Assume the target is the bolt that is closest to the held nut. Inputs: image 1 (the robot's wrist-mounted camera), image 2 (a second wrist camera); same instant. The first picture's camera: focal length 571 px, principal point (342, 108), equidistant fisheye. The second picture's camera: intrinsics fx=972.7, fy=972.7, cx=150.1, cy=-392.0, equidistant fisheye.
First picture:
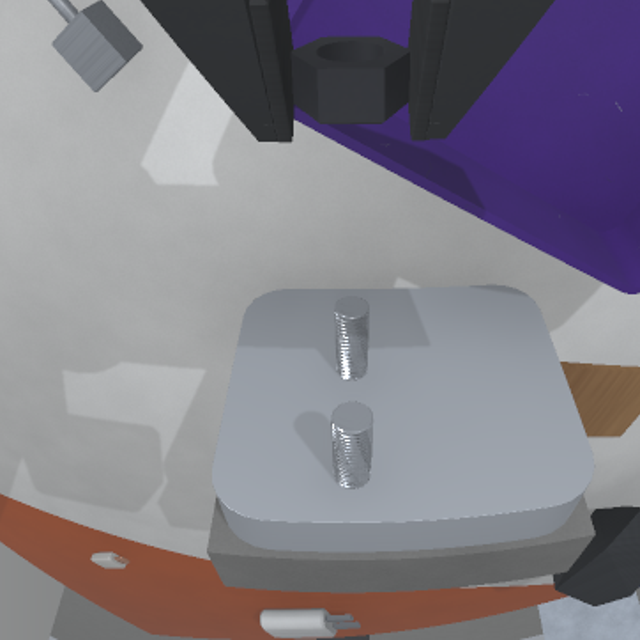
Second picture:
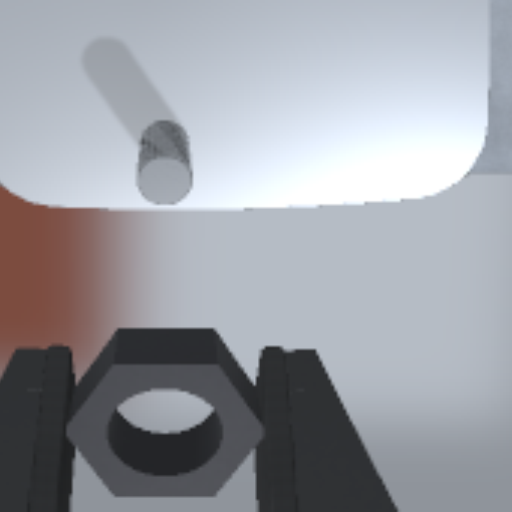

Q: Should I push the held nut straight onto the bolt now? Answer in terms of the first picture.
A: Yes. It's lined up and straight, so guide it straight on.
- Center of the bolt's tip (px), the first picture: (352, 416)
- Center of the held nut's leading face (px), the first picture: (351, 103)
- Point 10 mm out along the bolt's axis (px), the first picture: (352, 383)
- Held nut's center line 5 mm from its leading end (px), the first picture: (350, 65)
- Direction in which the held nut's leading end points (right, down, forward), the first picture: [0.02, 0.92, 0.39]
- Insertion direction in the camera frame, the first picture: [0.01, 0.92, 0.39]
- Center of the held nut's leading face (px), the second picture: (165, 392)
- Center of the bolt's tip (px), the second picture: (164, 181)
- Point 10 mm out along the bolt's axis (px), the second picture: (164, 202)
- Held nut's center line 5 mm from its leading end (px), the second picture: (165, 422)
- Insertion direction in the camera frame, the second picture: [0.01, 0.28, 0.96]
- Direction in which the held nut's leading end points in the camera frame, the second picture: [0.02, 0.28, 0.96]
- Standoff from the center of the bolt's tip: 62.1 mm
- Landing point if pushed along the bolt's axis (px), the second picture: (164, 180)
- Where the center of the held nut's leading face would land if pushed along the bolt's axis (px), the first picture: (352, 416)
